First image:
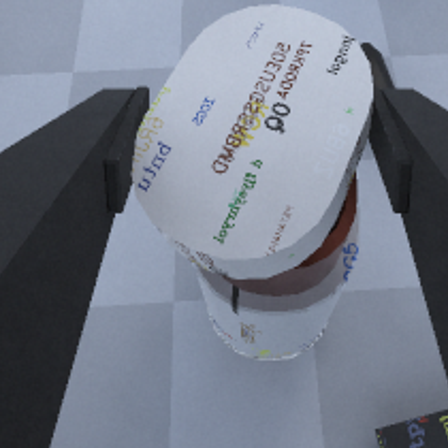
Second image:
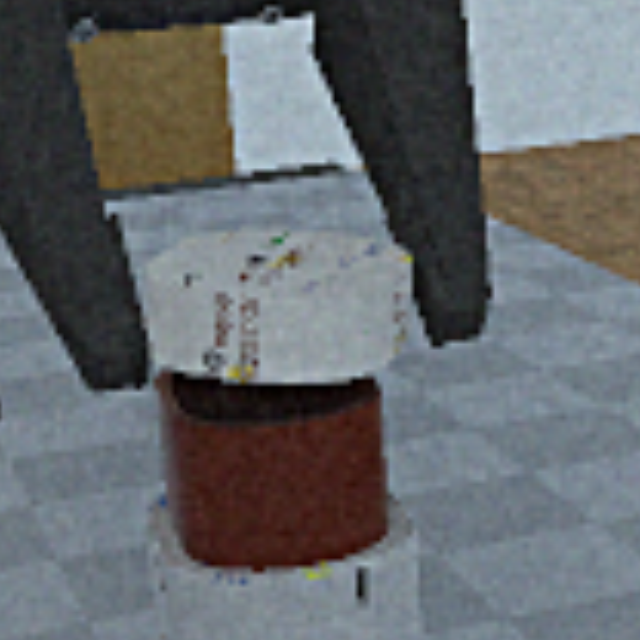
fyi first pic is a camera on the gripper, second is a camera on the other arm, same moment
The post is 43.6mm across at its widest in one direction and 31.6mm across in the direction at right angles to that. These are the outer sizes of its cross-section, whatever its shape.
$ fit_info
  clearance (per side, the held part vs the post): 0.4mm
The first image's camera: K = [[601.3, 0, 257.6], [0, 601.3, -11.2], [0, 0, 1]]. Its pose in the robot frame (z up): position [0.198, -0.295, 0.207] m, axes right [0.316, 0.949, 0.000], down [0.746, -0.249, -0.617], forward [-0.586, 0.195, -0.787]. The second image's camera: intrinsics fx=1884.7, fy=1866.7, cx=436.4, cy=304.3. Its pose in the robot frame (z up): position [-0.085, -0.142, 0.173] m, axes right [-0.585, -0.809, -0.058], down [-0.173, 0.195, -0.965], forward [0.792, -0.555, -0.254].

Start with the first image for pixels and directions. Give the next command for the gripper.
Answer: Tilt the held part's back end 7 deg to the right, pivoting on its lower end. Roll it 24 deg anticlockwise, as seen from its back end. Move the held part 3 mm to the right and 1 mm away from the viewer. Then push it straight on.
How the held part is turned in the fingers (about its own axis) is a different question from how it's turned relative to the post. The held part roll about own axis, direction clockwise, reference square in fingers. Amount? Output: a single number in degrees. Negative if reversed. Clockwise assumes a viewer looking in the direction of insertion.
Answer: 26
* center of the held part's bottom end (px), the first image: [261, 143]
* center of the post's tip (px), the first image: [276, 153]
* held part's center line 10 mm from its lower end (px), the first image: [255, 120]
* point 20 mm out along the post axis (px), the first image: [279, 107]
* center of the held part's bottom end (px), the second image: [280, 340]
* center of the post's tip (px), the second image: [265, 383]
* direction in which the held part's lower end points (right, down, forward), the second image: [-0.05, 0.97, 0.23]
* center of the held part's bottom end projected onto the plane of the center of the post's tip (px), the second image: [283, 379]
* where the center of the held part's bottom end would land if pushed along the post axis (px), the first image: [261, 156]
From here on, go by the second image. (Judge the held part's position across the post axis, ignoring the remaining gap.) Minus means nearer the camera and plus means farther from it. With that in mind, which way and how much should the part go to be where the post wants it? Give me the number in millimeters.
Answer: -1 mm
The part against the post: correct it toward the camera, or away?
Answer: toward the camera
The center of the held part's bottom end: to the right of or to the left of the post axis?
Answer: right
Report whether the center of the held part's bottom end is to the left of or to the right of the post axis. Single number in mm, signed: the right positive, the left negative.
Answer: 3
